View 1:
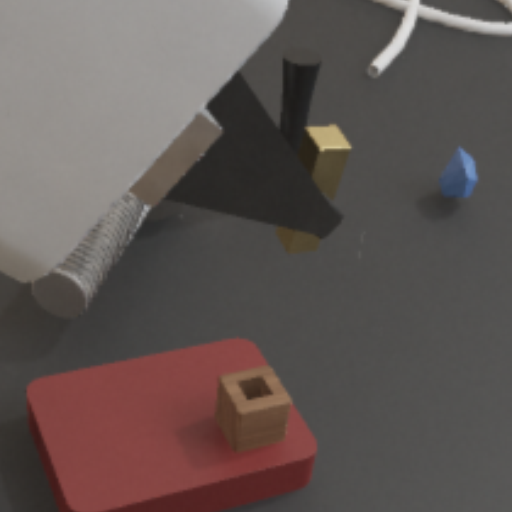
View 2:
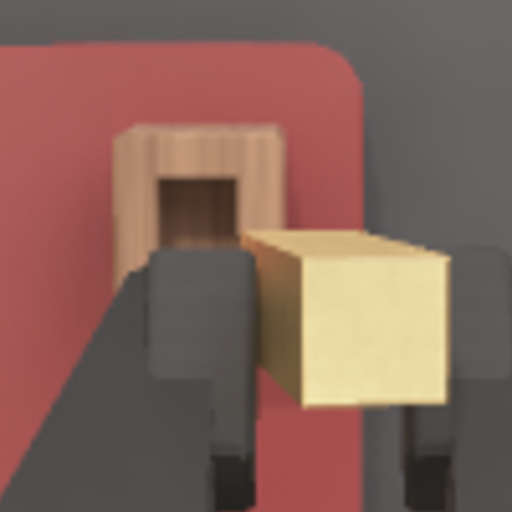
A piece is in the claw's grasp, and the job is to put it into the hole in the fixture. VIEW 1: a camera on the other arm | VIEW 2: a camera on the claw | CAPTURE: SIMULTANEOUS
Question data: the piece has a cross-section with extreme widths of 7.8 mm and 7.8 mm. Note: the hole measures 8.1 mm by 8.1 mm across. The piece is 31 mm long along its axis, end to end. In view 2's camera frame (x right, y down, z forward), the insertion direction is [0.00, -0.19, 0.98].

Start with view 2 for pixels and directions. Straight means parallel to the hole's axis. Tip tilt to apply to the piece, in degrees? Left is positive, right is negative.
-8.1°

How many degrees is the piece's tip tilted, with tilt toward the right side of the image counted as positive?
-8.1°

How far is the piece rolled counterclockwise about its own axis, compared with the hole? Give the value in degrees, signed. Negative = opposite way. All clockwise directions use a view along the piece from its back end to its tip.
0.0

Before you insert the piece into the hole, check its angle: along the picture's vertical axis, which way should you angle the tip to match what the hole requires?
Up

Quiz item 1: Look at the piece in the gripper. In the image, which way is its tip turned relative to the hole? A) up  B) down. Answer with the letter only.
B

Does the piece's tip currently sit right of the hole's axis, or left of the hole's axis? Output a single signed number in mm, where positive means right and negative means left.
10.1
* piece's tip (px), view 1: (295, 242)
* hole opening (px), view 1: (254, 387)
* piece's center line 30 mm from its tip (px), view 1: (327, 141)
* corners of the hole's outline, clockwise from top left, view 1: (236, 381), (262, 375), (273, 394), (247, 400)
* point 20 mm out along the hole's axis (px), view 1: (261, 334)
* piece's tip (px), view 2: (297, 288)
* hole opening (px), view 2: (197, 217)
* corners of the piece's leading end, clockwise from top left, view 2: (239, 231), (354, 230), (354, 345), (240, 347)
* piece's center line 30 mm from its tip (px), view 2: (372, 330)
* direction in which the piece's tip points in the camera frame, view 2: [-0.14, -0.14, 0.98]
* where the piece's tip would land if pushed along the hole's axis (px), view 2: (301, 212)
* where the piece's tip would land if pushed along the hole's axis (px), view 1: (270, 411)

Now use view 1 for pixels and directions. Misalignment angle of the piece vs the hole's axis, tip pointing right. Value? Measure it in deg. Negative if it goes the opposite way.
-6.7

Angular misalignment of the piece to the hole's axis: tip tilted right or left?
left
